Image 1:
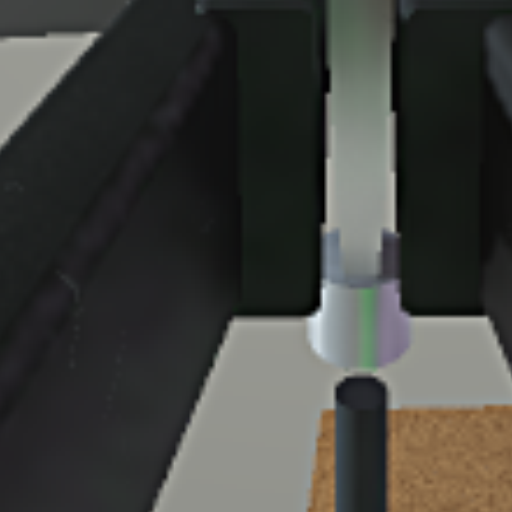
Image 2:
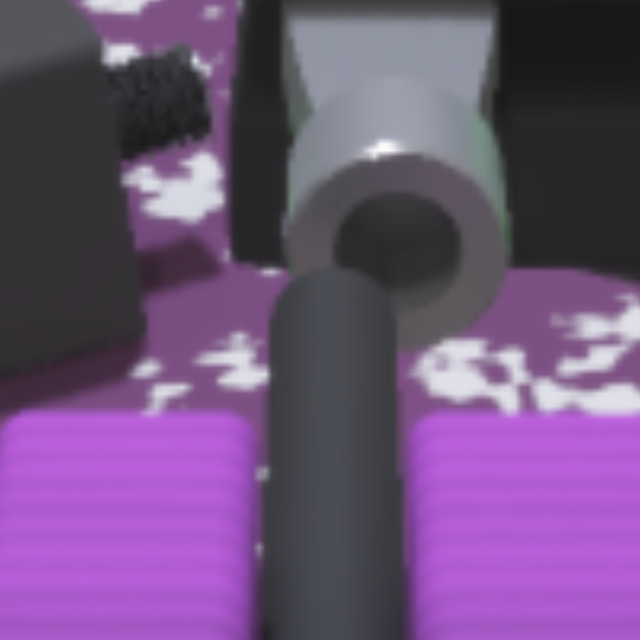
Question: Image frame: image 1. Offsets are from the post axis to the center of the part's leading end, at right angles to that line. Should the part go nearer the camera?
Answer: No
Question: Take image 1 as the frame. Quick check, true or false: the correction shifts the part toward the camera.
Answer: False
